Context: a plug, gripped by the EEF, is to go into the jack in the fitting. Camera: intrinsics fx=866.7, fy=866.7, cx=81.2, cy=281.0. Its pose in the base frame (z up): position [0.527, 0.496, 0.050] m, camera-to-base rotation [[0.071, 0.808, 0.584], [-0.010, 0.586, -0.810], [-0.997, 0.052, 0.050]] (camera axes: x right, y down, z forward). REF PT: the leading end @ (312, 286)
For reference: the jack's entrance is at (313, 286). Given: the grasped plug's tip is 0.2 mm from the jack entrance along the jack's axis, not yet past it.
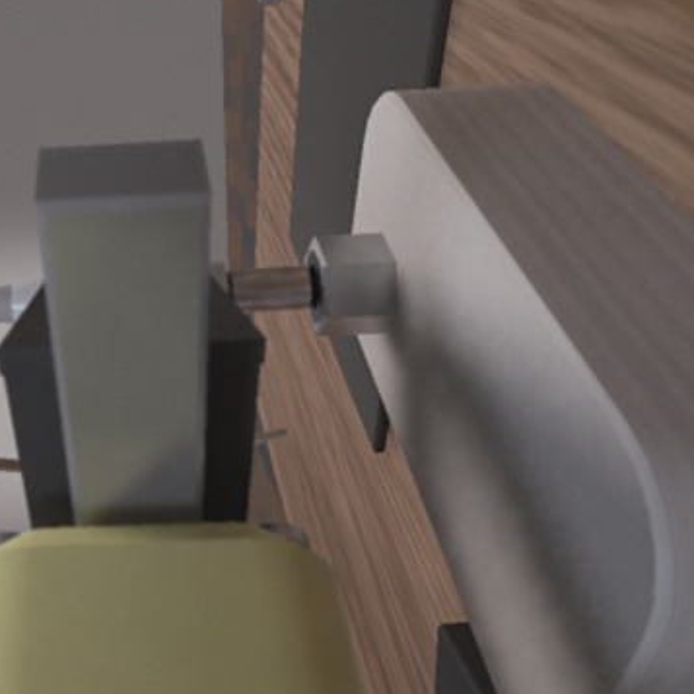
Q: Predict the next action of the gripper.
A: It's lined up and straight, so push it straight in.
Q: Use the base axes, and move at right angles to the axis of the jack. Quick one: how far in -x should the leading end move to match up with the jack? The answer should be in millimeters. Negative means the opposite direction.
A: 0.0
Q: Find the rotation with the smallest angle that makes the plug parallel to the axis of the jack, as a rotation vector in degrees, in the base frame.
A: [0, 0, 0]
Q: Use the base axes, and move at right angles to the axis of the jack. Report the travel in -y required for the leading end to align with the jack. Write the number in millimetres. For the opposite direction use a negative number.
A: 0.0
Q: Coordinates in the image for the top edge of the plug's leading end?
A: (311, 271)
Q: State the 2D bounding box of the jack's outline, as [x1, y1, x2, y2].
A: [308, 263, 319, 309]
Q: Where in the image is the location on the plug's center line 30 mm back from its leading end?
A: (73, 300)
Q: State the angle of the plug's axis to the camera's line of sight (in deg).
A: 78°
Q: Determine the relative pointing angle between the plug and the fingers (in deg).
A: 89°
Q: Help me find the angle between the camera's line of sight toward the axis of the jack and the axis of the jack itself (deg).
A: 78°
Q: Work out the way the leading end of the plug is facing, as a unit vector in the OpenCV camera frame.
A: [1.00, -0.06, -0.05]
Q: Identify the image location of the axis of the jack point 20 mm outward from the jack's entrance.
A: (153, 295)
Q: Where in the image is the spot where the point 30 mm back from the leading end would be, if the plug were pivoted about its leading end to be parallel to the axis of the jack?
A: (73, 299)
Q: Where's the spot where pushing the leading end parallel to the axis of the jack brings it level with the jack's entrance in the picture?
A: (313, 286)
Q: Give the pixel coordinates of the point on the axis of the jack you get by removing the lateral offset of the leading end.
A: (312, 286)
